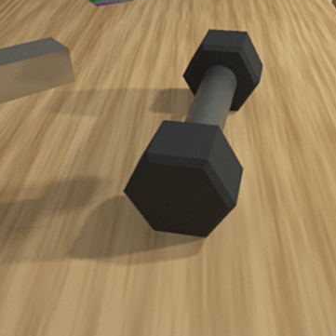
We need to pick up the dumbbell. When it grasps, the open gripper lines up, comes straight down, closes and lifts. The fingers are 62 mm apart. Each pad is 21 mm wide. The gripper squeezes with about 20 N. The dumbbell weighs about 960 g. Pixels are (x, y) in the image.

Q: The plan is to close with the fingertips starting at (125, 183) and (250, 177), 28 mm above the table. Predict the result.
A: It slips out of the fingers as they lift.
